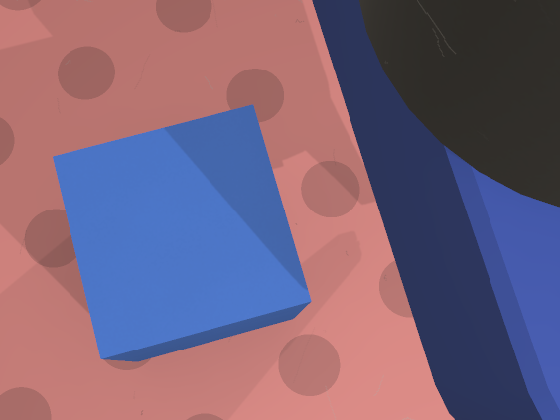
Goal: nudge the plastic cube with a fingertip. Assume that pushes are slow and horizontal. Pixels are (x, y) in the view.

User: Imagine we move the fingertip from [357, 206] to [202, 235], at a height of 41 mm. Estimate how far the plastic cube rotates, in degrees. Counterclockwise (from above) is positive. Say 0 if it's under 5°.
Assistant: 0
